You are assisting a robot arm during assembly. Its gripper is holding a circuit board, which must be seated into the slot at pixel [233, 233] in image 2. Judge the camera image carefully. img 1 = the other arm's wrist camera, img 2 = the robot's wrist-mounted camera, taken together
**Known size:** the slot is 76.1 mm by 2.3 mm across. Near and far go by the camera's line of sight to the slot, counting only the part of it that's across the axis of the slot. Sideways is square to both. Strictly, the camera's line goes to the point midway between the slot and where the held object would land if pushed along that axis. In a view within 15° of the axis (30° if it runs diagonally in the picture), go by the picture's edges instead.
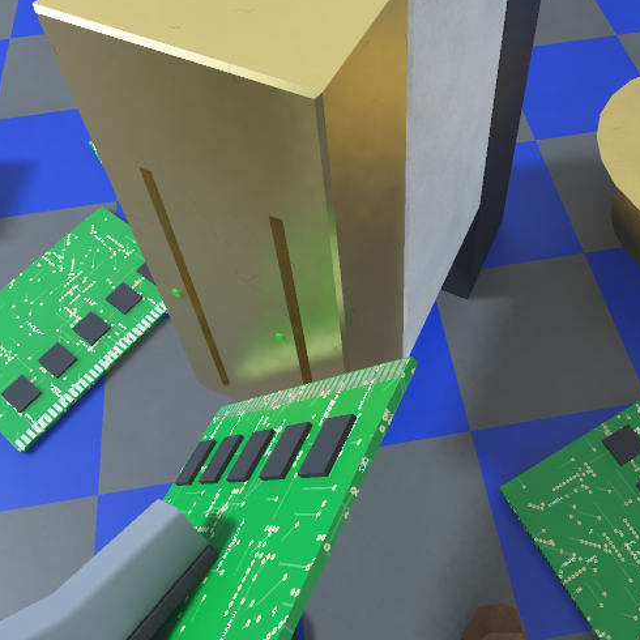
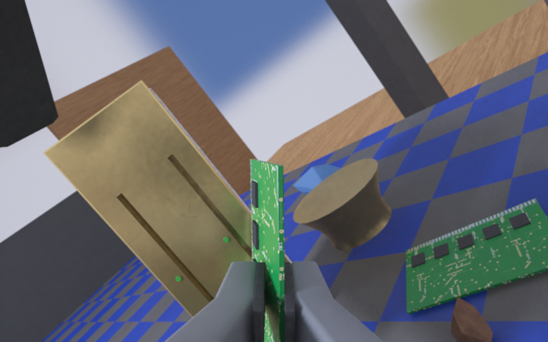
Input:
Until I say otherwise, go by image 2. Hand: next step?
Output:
Roll the circuit board 37.2° anticlockwise, as seen from its tail end. Move the circuit board 3 mm to the left and 11 mm toward the viewer. Then guide it straight in.

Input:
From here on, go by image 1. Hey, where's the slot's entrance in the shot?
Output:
(300, 345)

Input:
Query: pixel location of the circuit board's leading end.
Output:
(299, 388)

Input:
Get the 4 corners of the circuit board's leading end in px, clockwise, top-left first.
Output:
(223, 405), (405, 356), (412, 362), (229, 409)

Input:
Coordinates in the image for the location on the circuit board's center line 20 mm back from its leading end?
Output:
(245, 485)

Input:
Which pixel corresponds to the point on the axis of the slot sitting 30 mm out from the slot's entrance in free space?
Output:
(210, 502)

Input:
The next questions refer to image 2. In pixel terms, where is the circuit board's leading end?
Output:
(254, 257)

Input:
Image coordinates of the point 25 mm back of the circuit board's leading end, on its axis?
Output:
(264, 279)

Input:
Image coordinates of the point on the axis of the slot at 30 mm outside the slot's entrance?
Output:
(242, 255)

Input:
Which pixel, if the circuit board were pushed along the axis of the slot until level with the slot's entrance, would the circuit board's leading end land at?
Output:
(252, 255)

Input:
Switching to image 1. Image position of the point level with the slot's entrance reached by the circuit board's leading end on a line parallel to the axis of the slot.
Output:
(307, 374)
